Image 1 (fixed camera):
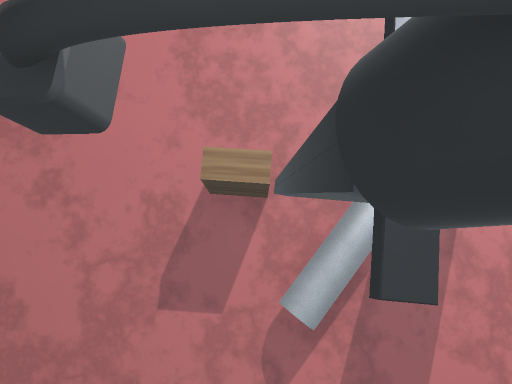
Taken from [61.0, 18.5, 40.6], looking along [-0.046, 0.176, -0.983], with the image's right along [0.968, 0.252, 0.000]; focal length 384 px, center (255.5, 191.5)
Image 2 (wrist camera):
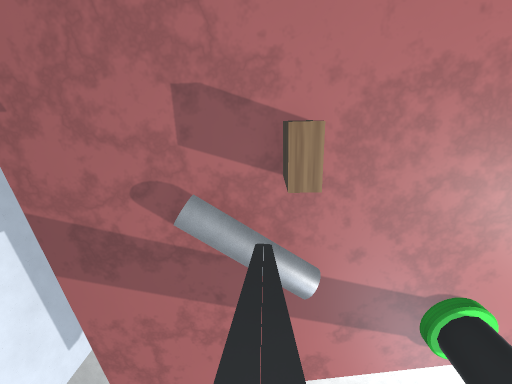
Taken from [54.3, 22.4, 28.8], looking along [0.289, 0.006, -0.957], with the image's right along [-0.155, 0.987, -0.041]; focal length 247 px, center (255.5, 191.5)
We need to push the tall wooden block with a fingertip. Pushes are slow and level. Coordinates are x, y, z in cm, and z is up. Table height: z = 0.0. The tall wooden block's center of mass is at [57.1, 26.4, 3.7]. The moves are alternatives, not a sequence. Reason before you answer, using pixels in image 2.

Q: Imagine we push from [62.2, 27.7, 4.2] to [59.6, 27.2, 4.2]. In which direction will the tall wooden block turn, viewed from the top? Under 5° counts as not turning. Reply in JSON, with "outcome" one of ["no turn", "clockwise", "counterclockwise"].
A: Center of mass: [300, 152]
Path: [303, 203] to [304, 178]
Looking along the push, its line passes 0.4 cm right of the center of mass.
That leaves almost no lever to turn it.
Answer: {"outcome": "no turn"}

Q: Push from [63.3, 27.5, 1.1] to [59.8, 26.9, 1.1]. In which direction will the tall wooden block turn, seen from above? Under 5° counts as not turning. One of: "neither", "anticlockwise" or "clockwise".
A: Center of mass: [300, 152]
Path: [296, 203] to [296, 173]
The line of the push goes through the center of mass.
That leaves almost no lever to turn it.
Answer: neither

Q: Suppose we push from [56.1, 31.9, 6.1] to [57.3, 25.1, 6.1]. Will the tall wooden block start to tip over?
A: Center of mass: [300, 152]
Path: [366, 154] to [289, 156]
The push is 6.1 cm up, and the edge of the base is 1.5 cm past the center of mass.
Tipping takes table friction over about 0.2, and most tables have more.
Answer: Yes
